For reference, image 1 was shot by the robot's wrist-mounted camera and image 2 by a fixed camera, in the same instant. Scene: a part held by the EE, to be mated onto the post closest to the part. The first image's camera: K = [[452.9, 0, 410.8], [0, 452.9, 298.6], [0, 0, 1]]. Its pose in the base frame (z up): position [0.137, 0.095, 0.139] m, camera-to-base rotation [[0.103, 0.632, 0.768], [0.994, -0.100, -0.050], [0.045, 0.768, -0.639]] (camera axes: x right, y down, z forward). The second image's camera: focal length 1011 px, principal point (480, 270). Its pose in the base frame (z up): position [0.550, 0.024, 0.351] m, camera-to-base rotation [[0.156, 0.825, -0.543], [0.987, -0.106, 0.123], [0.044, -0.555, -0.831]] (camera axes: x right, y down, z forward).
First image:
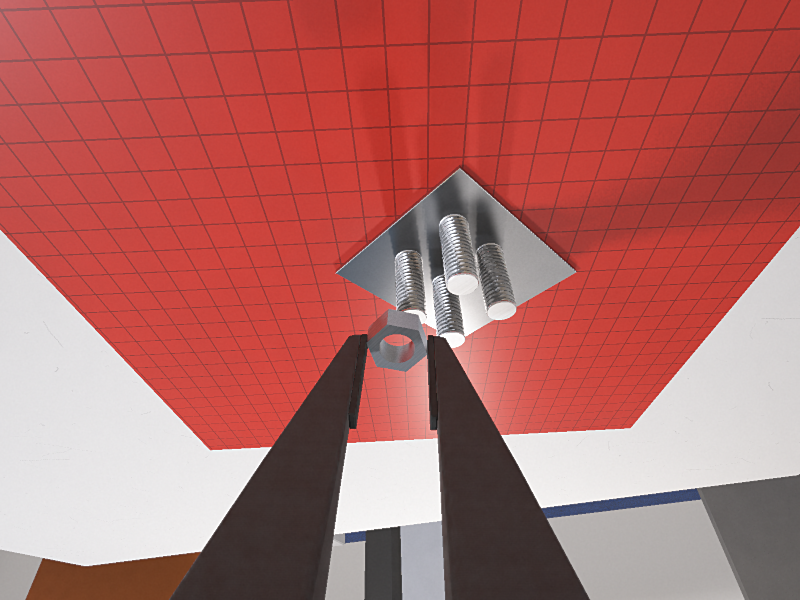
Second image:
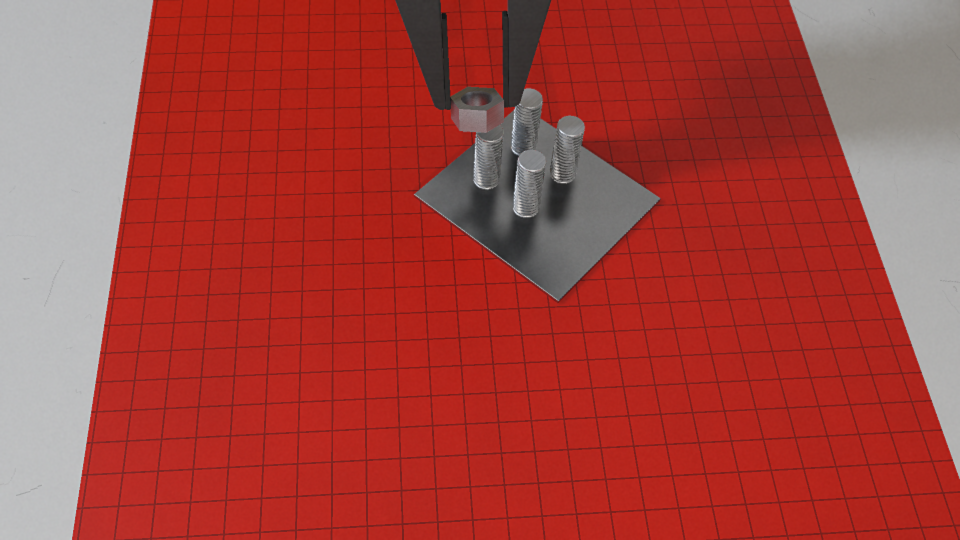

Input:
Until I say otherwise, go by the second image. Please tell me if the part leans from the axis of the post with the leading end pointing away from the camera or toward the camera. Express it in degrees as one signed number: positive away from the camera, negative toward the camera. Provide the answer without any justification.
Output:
-18
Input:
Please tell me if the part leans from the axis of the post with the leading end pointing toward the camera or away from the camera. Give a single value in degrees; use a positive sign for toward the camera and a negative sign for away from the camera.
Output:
+18
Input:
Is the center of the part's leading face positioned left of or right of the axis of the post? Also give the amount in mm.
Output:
Left, 6 mm
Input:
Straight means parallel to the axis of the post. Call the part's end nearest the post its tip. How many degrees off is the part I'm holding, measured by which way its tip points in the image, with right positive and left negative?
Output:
5°
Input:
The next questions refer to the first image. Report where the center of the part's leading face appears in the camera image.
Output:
(397, 332)
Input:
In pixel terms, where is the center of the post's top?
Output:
(411, 318)
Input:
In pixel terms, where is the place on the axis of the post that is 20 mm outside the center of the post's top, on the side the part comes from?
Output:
(414, 363)
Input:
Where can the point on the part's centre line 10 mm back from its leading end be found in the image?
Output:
(397, 348)
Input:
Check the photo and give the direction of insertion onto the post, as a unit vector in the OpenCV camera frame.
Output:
[-0.05, -0.77, 0.64]
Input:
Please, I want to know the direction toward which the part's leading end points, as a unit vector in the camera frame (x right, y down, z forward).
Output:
[0.01, -0.52, 0.85]
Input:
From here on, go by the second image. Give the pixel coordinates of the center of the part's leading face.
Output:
(477, 120)
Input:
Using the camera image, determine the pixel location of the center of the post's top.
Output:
(490, 130)
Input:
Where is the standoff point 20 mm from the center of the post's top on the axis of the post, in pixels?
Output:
(492, 97)
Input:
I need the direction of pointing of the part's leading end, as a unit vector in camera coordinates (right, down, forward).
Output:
[0.02, 0.79, 0.61]
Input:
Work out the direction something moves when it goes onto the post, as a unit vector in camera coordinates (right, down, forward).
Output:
[-0.04, 0.55, 0.83]
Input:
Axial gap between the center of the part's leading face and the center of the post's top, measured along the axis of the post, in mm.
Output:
6 mm
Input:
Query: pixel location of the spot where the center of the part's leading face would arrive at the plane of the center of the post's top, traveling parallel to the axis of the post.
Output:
(476, 130)
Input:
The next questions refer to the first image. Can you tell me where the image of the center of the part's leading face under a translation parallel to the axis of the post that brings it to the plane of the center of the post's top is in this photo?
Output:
(397, 318)
